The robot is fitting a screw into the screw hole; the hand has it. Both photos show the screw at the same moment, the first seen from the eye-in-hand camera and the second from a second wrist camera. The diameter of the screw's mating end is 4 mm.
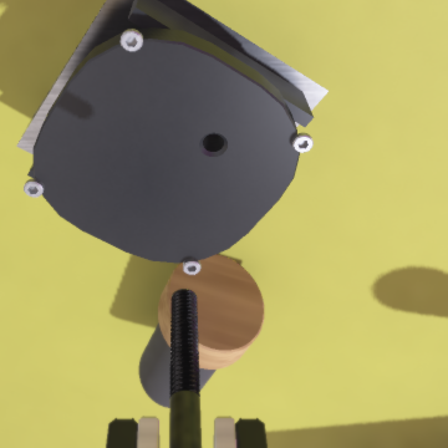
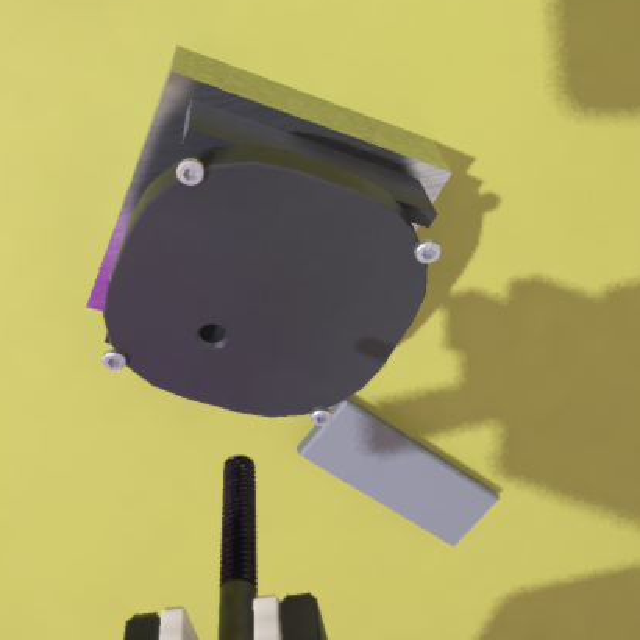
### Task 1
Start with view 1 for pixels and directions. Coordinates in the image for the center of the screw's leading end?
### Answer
(184, 296)
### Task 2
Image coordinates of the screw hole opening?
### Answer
(213, 145)
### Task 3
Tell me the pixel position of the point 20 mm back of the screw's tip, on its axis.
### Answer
(185, 439)
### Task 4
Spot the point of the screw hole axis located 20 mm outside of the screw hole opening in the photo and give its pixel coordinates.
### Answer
(218, 211)
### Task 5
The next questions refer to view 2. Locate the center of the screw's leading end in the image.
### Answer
(239, 465)
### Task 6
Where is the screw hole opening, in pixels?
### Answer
(212, 336)
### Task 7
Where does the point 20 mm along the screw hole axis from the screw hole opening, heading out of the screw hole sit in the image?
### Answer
(209, 433)
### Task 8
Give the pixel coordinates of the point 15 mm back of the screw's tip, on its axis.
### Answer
(238, 587)
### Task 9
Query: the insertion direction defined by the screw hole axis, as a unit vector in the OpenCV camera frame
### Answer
[-0.01, -0.48, 0.88]
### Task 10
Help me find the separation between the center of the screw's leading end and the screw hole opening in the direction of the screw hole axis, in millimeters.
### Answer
31.4 mm
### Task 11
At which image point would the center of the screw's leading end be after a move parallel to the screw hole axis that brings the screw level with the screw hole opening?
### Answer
(236, 300)
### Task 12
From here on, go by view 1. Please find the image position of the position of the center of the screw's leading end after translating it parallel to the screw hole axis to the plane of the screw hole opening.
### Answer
(185, 173)
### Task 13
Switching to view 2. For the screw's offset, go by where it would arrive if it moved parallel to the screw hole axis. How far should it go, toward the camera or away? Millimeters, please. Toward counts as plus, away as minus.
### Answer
-8.0 mm
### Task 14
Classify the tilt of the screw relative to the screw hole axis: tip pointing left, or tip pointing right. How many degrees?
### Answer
Right, 1.4 degrees
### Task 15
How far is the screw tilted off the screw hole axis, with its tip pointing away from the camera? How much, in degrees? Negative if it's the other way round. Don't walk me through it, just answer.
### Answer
+2.4
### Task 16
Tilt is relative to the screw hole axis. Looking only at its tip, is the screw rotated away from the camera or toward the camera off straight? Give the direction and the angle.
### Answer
Away from the camera, 2.4°
